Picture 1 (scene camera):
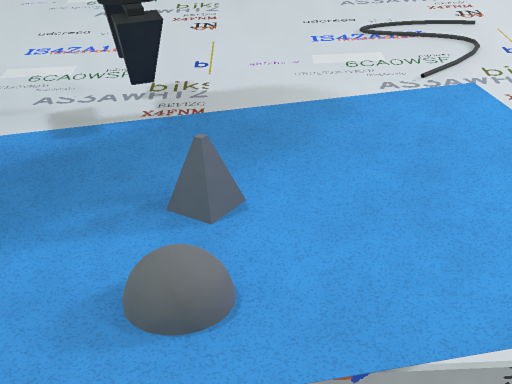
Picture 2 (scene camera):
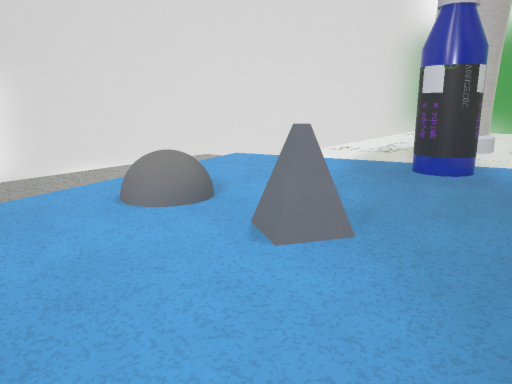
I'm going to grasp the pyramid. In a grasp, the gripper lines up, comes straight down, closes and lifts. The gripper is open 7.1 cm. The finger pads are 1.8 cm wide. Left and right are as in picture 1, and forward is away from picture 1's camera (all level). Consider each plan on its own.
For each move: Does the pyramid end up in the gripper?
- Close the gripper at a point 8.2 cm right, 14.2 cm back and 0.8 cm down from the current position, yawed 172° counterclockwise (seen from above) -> No
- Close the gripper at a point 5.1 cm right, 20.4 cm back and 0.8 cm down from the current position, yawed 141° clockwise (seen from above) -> No
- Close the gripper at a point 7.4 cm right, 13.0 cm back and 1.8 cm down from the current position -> No
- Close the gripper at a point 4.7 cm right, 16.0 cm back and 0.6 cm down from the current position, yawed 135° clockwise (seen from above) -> Yes
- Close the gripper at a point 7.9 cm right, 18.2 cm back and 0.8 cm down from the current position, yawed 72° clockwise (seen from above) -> No
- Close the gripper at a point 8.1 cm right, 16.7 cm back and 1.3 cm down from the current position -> No
